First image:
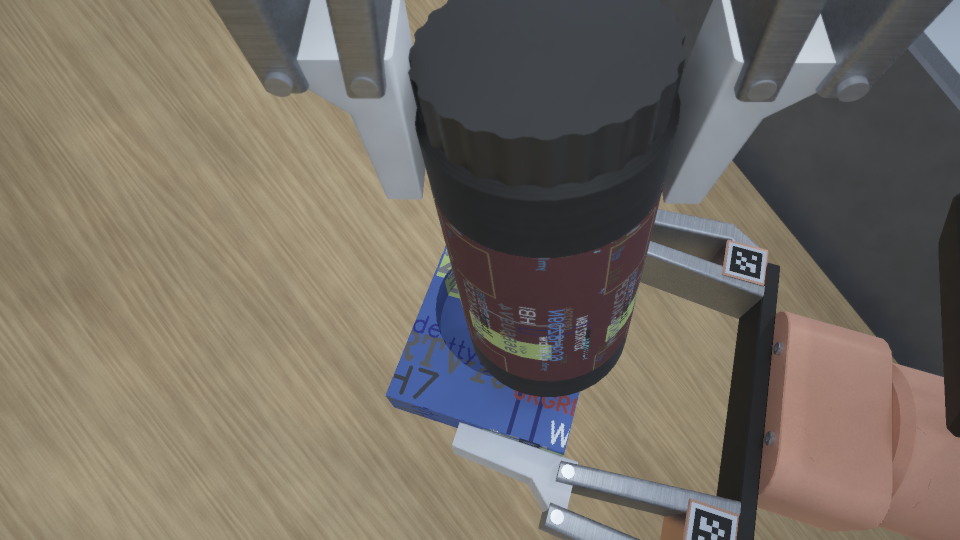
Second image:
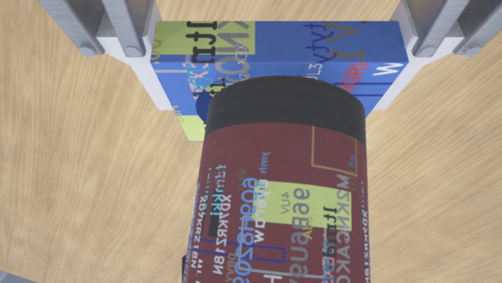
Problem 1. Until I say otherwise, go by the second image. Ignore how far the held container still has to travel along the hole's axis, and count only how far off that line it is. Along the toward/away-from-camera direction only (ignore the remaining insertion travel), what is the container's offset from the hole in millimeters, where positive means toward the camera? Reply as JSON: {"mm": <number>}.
{"mm": 15.4}
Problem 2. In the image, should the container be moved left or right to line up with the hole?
Left
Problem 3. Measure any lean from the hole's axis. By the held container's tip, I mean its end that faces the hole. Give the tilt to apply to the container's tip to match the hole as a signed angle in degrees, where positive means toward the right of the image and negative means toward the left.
-5.7°
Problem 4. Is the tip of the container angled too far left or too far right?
Too far right
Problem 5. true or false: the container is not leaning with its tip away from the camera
true
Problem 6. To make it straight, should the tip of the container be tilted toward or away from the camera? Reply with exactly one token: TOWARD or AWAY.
AWAY
